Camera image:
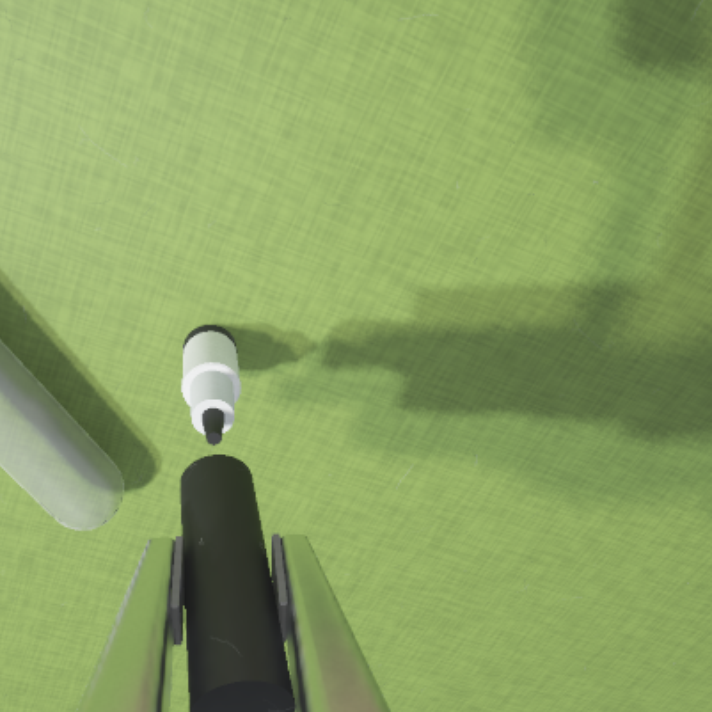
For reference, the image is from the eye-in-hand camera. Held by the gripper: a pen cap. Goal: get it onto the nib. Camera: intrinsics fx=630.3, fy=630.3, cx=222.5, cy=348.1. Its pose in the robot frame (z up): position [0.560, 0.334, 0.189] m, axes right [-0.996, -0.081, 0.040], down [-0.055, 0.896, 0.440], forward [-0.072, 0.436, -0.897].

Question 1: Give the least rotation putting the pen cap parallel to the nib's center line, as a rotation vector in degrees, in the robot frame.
[4, 3, 0]
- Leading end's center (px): (216, 482)

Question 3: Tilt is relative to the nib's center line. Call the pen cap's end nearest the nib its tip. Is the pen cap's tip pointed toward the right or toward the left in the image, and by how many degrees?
Toward the left, 2.6°

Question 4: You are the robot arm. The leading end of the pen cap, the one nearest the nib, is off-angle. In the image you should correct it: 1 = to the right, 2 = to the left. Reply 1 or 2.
1
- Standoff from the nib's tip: 19.7 mm
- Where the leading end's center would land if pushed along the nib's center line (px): (213, 433)

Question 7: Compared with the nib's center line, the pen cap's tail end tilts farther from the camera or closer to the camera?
Farther

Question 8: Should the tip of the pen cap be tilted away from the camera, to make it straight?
Yes
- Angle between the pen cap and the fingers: 4.5°

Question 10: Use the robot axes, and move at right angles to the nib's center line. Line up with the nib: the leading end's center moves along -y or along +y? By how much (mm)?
+y, 1.5 mm

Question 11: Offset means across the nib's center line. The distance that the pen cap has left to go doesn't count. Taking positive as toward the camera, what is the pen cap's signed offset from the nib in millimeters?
+1.5 mm
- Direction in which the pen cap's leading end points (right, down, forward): [-0.09, -0.50, 0.86]
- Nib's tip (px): (214, 438)

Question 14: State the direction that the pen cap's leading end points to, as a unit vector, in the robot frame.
[0.05, -0.07, -1.00]
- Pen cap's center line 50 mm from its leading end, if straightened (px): (226, 681)
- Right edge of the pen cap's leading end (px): (252, 479)
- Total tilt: 4.9°
